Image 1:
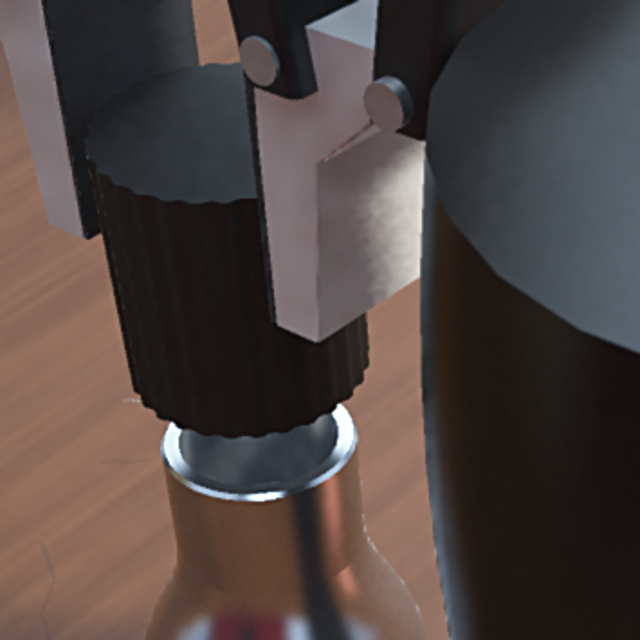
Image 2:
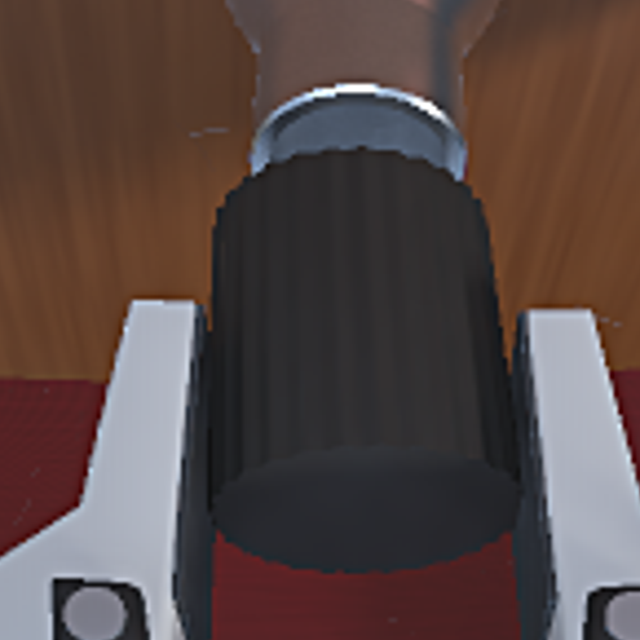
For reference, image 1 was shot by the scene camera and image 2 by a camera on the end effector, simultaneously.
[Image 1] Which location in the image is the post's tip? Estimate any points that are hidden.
x=259, y=436
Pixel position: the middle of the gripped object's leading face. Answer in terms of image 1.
x=250, y=361
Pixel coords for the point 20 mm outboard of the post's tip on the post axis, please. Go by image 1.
x=241, y=295
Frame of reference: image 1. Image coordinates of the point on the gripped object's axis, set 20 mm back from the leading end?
x=230, y=218
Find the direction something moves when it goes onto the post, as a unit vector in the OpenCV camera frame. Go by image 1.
[-0.01, 0.76, 0.65]
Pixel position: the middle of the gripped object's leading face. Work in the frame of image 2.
x=350, y=235
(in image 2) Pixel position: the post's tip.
x=359, y=167
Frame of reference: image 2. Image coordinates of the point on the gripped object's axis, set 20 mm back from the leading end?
x=360, y=407
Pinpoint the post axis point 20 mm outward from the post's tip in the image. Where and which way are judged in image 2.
x=359, y=318
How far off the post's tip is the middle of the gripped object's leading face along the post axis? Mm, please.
10 mm
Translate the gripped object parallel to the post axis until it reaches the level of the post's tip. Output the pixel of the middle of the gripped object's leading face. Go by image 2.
x=351, y=161
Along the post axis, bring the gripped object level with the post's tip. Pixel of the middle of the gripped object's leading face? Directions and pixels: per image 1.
x=259, y=430
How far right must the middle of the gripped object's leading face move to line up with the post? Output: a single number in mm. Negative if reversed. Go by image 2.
1
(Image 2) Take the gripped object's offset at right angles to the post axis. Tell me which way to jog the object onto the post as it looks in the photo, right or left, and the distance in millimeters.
Right, 1 millimeter
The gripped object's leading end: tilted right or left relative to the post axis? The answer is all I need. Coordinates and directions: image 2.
Left
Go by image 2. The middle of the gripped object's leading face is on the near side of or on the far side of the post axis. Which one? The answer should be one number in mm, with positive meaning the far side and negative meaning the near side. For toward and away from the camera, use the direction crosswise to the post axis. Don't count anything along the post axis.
-1
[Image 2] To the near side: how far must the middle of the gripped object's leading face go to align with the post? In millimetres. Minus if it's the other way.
-1
